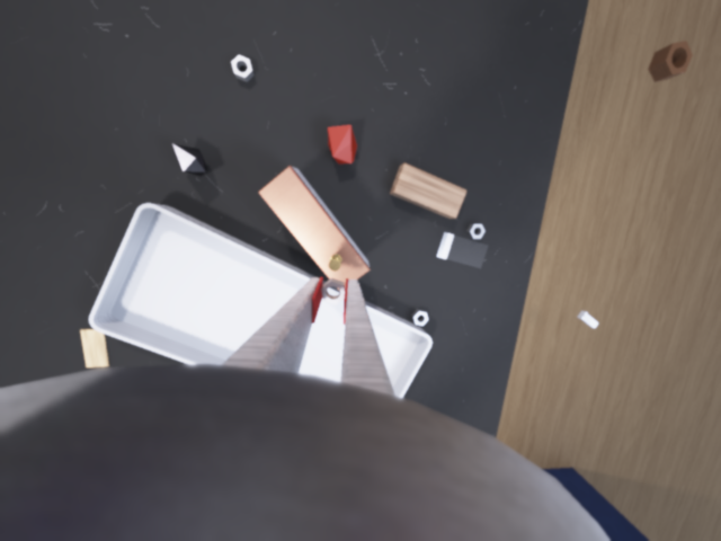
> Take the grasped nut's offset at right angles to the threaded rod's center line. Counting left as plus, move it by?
3.3 mm
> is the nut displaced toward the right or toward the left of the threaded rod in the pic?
toward the right
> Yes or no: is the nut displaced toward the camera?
No
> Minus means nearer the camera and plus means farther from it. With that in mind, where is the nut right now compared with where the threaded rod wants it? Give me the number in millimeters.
+10.1 mm
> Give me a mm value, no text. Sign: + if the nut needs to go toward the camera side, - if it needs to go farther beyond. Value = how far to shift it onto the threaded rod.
10.1
